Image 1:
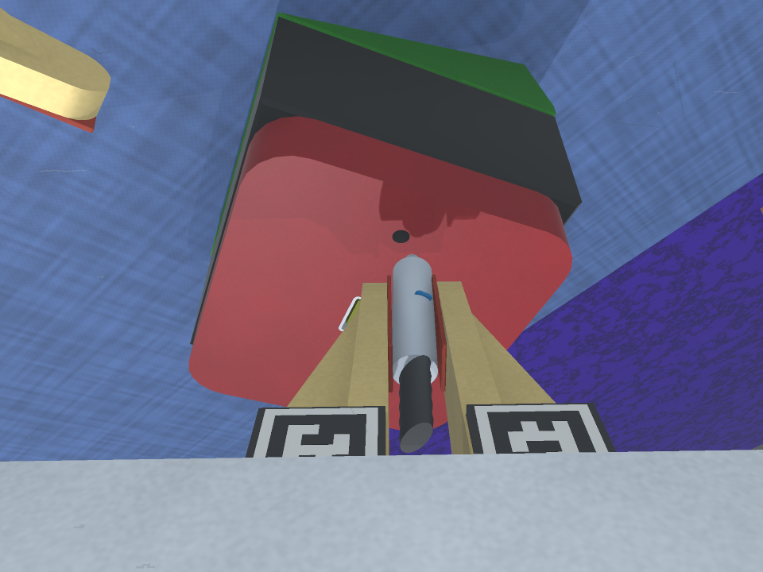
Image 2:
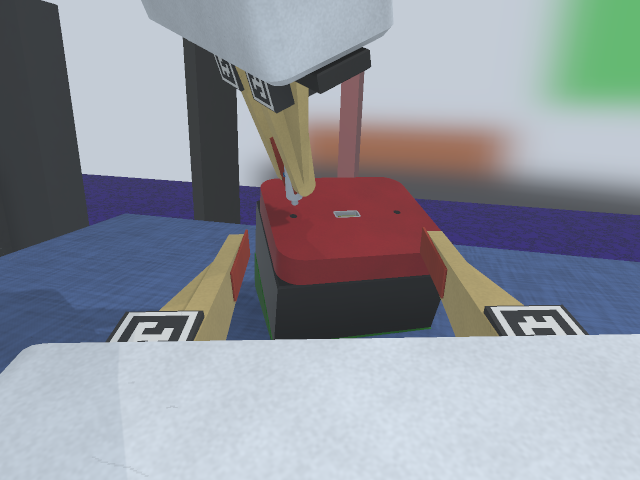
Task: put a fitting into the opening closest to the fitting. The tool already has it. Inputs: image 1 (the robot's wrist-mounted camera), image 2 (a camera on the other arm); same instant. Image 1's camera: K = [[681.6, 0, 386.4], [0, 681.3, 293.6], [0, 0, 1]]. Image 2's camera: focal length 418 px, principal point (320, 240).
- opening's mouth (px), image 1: (401, 236)
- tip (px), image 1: (411, 260)
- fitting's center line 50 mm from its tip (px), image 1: (416, 436)
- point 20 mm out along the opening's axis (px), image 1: (403, 302)
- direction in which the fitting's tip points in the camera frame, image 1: [0.02, -0.61, 0.79]
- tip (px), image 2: (294, 203)
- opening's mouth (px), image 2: (293, 216)
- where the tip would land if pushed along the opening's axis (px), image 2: (294, 213)
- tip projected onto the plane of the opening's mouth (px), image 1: (411, 242)
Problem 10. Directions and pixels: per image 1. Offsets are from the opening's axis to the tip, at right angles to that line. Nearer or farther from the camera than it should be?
farther
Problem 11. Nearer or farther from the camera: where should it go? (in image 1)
nearer
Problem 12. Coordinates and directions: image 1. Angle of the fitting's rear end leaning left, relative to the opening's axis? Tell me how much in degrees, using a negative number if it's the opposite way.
1
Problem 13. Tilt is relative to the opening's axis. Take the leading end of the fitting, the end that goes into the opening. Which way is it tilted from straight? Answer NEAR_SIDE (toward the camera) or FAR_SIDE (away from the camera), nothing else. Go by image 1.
FAR_SIDE
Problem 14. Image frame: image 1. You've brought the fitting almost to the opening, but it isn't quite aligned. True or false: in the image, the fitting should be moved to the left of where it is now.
True
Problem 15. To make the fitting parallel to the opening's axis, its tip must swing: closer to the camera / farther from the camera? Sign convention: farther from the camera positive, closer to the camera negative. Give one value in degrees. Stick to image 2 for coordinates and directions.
-6
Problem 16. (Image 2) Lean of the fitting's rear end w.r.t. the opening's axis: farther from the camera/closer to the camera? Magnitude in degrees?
closer, 6°
